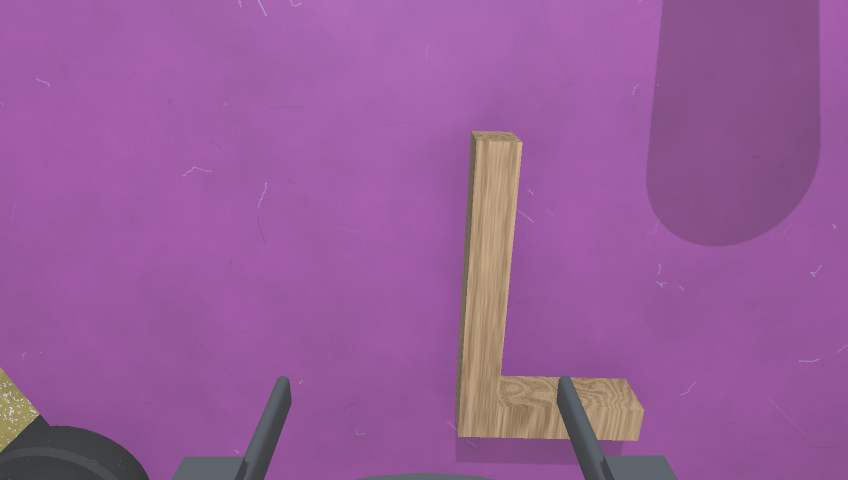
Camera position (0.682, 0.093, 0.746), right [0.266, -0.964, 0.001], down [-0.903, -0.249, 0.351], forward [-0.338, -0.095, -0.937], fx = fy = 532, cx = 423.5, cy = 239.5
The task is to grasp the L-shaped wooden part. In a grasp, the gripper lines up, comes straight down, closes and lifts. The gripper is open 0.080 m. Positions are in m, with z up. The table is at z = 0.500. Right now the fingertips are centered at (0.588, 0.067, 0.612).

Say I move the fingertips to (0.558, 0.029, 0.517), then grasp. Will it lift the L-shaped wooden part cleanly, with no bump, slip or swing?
Yes
